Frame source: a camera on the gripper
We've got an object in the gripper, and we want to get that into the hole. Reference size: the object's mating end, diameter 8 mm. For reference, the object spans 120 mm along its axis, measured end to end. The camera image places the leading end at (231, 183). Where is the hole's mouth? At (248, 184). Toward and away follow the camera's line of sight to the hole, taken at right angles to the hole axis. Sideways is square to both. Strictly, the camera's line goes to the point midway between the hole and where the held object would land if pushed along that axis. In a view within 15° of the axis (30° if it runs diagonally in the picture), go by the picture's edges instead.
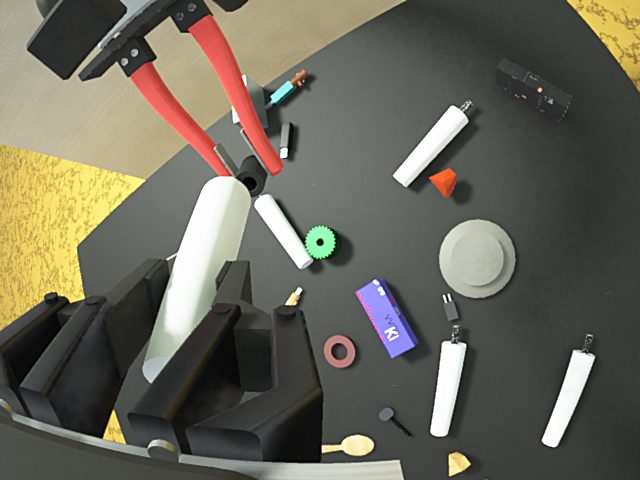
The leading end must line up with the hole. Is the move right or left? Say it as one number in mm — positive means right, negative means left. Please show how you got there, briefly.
Leading end at (231, 183), hole at (248, 184)
Gap along the axis ≈ 2.1 mm
Pushed straight in, it lands at (232, 181)
Its miss has a component of 16.5 px left
Scale that way ≈ 1.85 px/mm
Offset = 16.5 / 1.85 = 8.9 mm
=> +8.9

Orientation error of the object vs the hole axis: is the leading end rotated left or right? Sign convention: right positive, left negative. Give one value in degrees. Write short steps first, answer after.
Leading end at (231, 183)
50 mm back along its center line: (214, 234)
If it were straight, that would be at (208, 234)
The difference has a component of 5.7 px right
At about 2.38 px/mm, that's 5.7 / 2.38 = 2.4 mm
Its tail end leans asin(2.4 / 50) = 3° that way, so its leading end points left
=> -3

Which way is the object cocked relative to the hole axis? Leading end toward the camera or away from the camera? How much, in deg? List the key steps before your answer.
If it were straight, the object would be seen about 28° from end-on
It's seen about 26° from end-on
Its tail end leans 28 - 26 = 2° toward the camera, so its leading end points away from the camera
=> Away, 2 degrees

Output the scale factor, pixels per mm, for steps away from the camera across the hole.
1.7

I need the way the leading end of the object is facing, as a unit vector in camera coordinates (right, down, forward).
[-0.07, -0.56, 0.83]

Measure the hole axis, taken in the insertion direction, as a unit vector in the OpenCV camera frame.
[-0.01, -0.56, 0.83]

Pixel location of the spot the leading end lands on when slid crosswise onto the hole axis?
(248, 185)
